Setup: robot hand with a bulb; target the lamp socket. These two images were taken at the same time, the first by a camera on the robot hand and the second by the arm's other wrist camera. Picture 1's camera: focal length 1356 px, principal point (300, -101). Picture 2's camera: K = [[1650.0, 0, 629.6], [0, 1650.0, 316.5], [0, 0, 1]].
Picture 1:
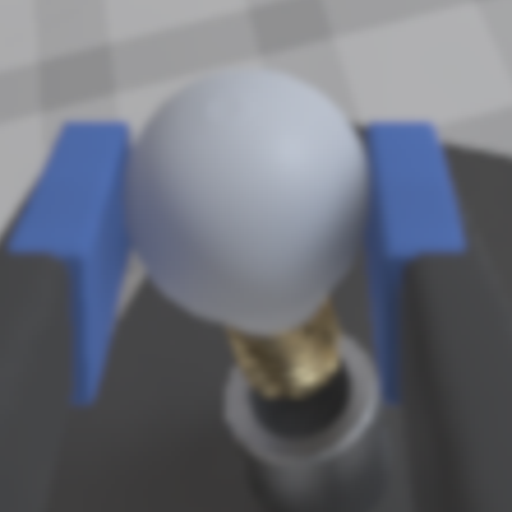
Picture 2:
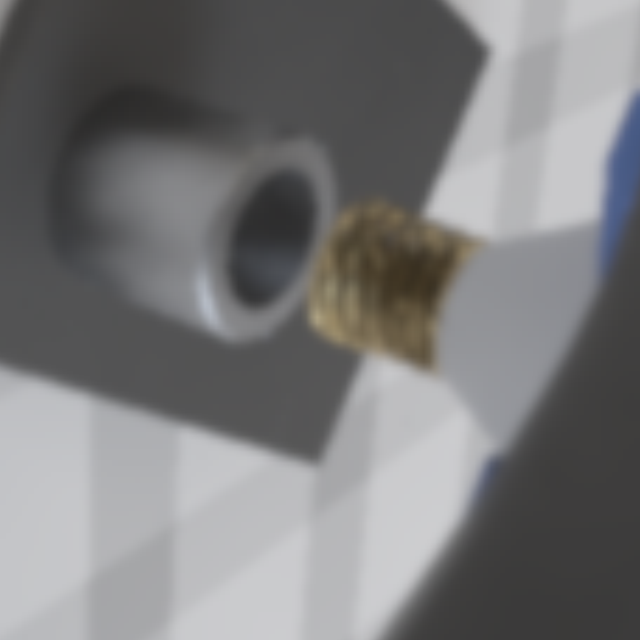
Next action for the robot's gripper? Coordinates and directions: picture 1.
It's lined up and straight, so slide it straight in.
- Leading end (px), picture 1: (289, 351)
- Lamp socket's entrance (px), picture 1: (299, 389)
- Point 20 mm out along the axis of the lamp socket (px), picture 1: (270, 281)
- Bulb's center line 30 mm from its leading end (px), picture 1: (241, 172)
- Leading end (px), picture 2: (349, 267)
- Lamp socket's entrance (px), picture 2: (273, 239)
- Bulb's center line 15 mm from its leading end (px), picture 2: (511, 325)
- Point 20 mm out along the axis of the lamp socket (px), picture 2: (483, 315)
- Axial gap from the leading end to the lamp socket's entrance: 7.5 mm
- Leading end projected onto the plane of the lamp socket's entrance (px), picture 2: (273, 239)
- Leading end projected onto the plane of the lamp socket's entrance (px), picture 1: (299, 390)
